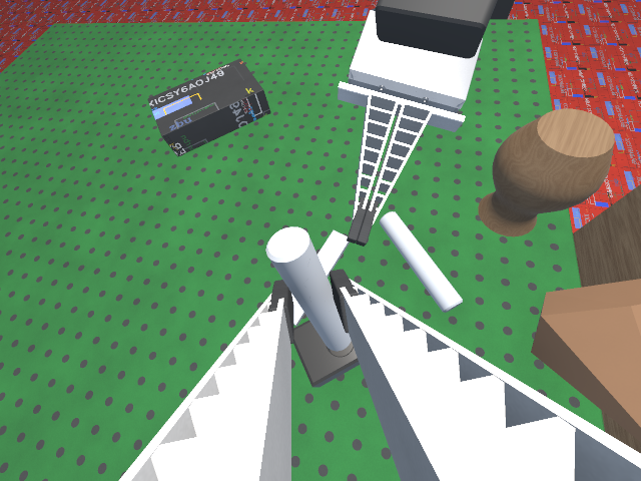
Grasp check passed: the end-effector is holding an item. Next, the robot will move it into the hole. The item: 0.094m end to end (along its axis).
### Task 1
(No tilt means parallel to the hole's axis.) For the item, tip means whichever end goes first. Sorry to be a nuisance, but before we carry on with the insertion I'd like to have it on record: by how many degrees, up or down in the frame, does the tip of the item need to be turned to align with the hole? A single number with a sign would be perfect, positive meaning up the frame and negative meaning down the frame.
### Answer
+13°
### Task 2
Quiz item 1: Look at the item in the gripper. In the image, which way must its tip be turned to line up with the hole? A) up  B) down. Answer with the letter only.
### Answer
A
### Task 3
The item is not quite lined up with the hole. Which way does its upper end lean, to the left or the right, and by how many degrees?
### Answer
To the left, 8°
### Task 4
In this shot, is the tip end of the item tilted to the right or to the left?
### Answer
It's tilted to the right.
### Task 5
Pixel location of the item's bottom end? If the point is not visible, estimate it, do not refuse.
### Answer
(338, 337)
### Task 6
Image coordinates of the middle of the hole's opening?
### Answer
(339, 341)
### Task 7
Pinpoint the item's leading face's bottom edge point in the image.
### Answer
(337, 349)
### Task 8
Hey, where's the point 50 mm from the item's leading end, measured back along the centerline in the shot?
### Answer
(316, 298)
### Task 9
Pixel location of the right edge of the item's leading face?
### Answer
(350, 336)
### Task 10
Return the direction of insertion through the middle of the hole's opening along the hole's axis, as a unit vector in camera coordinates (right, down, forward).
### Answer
[0.12, 0.45, 0.88]
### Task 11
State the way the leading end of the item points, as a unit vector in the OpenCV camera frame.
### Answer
[0.25, 0.63, 0.73]
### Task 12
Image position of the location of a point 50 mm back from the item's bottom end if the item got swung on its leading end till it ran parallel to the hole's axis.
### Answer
(331, 320)
